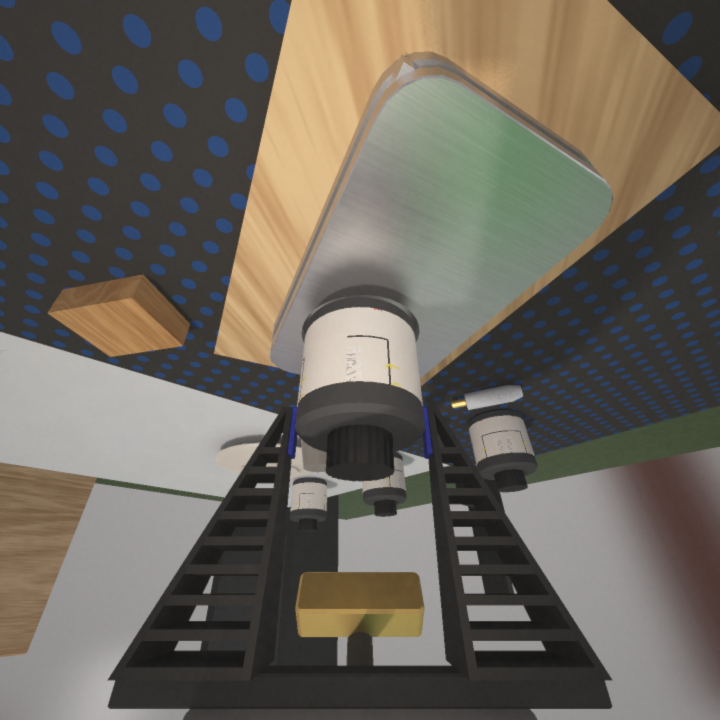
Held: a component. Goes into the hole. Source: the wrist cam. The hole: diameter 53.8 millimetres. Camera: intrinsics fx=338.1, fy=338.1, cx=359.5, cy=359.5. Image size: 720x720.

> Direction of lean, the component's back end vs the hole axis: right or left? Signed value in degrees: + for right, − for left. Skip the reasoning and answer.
-2
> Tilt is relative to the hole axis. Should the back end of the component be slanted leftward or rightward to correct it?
It should be slanted rightward.
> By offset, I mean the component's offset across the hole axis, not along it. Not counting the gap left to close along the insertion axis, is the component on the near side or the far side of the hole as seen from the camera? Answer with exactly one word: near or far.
near
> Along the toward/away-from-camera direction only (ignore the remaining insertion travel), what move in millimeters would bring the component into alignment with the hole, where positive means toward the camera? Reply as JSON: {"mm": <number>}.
{"mm": -11.7}
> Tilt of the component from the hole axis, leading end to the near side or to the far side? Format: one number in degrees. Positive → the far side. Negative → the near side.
0
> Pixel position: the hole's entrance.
[360, 336]
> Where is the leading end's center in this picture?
[360, 331]
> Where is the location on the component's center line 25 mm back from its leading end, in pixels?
[360, 383]
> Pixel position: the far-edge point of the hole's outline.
[361, 368]
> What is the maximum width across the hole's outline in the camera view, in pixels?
118
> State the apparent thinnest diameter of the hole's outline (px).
73
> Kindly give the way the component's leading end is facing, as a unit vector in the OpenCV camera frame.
[0.00, -0.83, 0.56]
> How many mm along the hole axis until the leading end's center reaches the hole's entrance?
6.2 mm
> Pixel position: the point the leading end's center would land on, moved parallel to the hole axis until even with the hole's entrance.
[359, 320]
